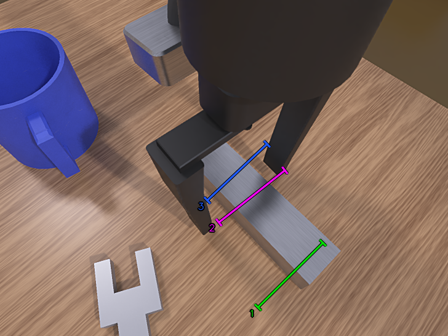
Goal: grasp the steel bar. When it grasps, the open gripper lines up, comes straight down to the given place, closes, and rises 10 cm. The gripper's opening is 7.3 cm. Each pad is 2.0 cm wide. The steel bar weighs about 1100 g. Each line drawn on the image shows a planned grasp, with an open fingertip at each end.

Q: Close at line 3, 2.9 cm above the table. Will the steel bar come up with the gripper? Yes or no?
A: No
